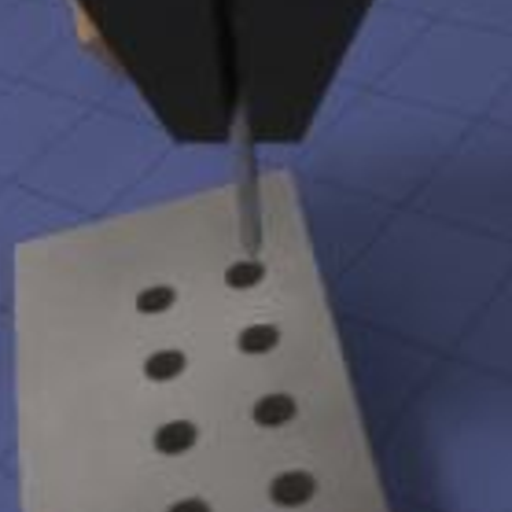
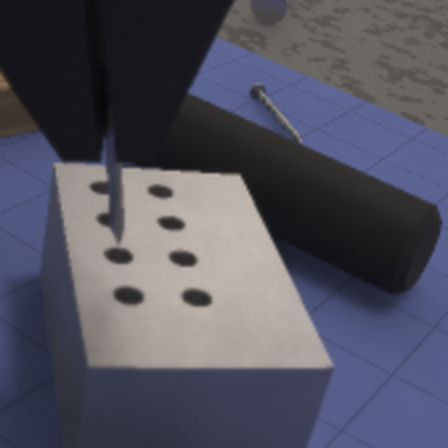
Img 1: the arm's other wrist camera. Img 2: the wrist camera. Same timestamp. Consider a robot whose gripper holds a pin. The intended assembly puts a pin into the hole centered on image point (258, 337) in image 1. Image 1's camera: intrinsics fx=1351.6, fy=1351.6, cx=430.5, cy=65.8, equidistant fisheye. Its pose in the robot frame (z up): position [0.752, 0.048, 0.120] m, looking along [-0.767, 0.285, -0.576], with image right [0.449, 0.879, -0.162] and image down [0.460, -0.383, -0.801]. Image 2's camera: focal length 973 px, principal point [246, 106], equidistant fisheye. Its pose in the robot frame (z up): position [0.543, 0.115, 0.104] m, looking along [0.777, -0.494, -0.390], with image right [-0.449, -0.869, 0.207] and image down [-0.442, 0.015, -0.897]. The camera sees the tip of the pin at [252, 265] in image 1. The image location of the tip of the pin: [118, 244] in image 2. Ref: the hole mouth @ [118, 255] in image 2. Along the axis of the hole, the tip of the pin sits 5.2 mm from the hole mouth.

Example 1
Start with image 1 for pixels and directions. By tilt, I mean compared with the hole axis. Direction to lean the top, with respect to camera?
Toward the camera.
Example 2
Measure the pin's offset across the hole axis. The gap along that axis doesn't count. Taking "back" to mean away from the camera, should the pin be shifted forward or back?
forward
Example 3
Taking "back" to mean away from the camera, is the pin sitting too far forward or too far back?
too far back
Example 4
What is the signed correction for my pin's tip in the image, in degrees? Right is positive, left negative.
12°
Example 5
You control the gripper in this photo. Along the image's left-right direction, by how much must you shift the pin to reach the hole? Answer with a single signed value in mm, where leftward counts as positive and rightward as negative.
+2 mm
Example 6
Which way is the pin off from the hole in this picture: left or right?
right
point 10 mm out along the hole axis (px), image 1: [233, 268]
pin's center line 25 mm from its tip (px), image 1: [240, 50]
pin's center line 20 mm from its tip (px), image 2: [111, 123]
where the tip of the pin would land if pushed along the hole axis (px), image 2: [113, 274]
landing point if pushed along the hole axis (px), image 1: [265, 300]
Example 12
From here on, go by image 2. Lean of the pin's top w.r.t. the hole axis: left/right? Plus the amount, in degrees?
left, 11°
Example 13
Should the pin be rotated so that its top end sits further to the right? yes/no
yes
